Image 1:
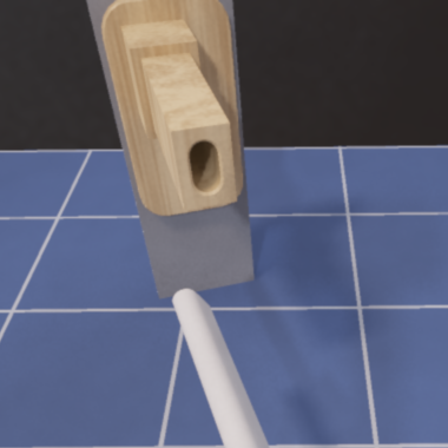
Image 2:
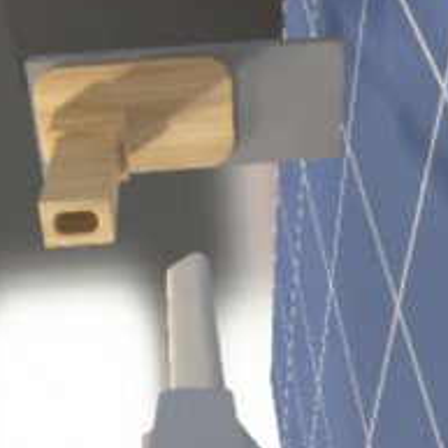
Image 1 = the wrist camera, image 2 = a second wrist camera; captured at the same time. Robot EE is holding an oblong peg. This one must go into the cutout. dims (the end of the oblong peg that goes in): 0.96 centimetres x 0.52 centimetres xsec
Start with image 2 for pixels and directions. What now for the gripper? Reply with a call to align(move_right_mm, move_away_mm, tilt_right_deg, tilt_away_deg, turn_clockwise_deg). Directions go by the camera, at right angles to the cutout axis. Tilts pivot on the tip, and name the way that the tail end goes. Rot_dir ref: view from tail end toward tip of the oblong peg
align(-24.1, -4.9, 0, 2, 30)
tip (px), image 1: [192, 305]
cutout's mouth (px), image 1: [205, 168]
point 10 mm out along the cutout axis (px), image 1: [217, 194]
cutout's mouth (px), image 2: [76, 223]
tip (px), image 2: [187, 269]
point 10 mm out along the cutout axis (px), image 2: [72, 244]
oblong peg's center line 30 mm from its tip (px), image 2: [194, 346]
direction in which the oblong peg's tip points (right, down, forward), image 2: [-0.05, -0.44, 0.90]
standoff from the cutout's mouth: 9.7 mm
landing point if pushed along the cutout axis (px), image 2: [185, 247]
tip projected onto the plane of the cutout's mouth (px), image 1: [183, 279]
